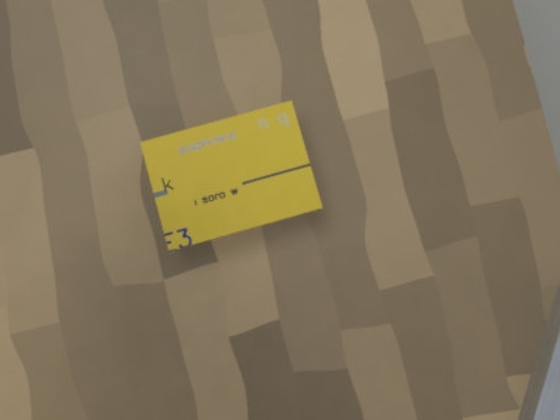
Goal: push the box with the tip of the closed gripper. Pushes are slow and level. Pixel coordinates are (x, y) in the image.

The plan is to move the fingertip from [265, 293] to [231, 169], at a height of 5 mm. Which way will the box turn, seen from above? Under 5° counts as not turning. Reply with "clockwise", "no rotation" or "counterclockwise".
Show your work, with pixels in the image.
In the image, it goes mostly up.
The center of mass is at [232, 177].
The push's line passes through the center of mass.
Pushing up, through the center of mass, slides it with almost no turn.
Answer: no rotation
